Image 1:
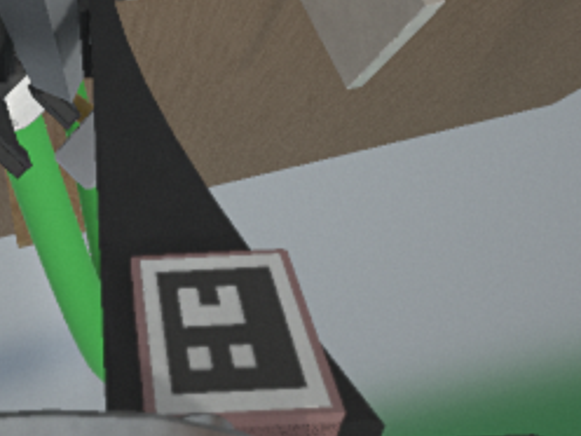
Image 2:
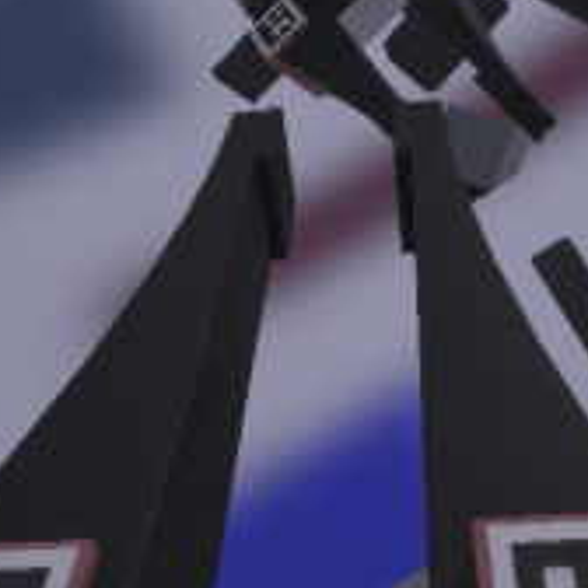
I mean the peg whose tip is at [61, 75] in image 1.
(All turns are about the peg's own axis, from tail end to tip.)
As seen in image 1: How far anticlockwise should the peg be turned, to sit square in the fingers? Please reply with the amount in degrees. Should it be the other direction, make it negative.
26
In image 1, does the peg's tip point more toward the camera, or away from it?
away
